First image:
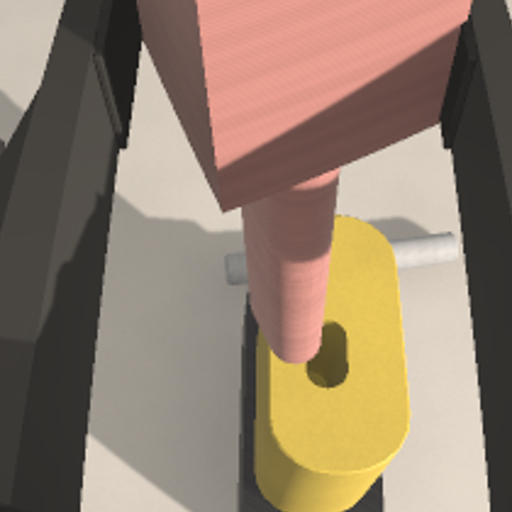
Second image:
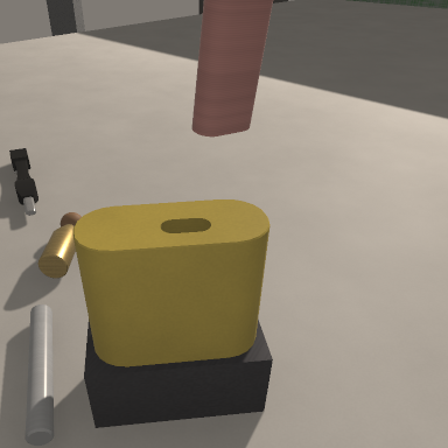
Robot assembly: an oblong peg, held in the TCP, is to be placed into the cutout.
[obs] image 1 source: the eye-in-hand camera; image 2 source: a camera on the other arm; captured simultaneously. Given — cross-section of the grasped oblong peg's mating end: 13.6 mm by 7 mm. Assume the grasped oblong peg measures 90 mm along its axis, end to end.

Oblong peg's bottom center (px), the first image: [285, 322]
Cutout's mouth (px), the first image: [326, 353]
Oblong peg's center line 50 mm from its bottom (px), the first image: [285, 157]
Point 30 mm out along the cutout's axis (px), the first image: [350, 282]
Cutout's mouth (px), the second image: [185, 225]
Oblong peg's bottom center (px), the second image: [221, 127]
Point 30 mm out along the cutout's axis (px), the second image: [184, 111]
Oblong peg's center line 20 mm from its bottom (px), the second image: [236, 21]
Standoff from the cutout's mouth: 29.4 mm
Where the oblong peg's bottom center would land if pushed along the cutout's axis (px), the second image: [216, 243]
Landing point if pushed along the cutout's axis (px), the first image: [271, 386]
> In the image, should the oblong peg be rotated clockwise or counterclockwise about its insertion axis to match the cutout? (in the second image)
clockwise
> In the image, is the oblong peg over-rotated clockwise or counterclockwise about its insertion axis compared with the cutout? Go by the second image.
counterclockwise
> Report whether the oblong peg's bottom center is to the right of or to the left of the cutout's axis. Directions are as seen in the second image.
Right
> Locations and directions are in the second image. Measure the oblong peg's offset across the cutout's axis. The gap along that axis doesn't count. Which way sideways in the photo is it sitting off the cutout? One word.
right
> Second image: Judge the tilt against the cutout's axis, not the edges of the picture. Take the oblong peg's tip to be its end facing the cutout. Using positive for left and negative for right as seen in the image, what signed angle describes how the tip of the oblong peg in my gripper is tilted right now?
5°
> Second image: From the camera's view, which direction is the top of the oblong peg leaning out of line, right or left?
Right
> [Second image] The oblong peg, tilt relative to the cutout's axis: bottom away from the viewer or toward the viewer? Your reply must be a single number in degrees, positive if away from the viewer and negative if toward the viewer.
+4
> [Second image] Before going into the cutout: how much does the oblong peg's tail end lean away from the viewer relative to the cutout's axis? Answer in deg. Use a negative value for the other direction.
-4
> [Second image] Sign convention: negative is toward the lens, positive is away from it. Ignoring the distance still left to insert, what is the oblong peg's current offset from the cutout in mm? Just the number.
-8.5
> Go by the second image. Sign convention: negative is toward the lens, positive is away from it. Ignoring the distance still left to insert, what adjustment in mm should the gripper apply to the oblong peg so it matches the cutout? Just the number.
8.5
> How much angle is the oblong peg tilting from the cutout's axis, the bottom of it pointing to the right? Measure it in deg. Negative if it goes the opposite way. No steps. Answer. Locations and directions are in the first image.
+3
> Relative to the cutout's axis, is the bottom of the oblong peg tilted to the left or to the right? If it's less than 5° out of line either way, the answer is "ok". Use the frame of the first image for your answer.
ok
